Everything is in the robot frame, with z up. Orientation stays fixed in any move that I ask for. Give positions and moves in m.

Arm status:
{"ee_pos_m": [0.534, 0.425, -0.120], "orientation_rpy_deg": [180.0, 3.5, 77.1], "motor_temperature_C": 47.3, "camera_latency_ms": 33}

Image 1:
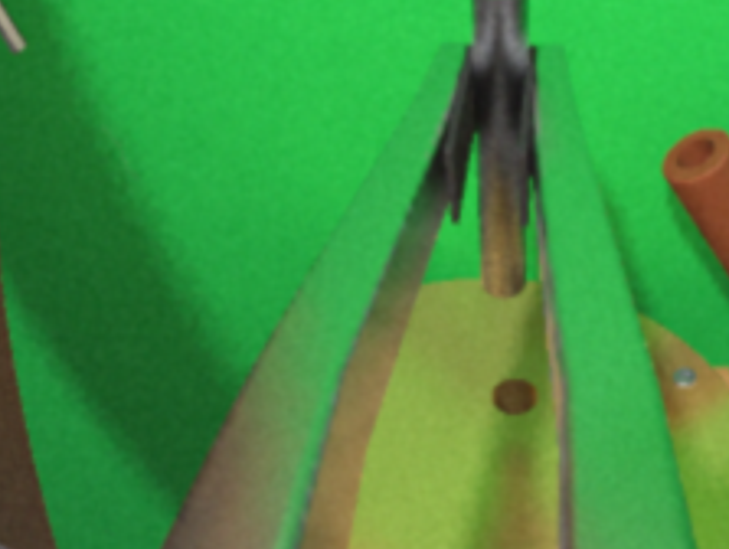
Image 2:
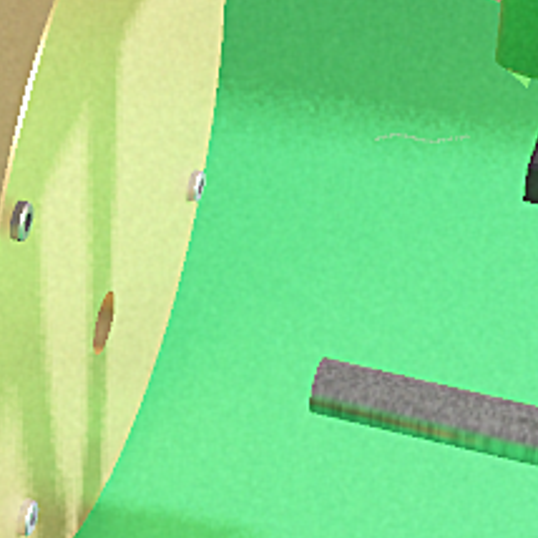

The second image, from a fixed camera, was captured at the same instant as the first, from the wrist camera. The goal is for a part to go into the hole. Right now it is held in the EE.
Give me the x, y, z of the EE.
[0.534, 0.425, -0.120]
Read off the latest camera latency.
33 ms
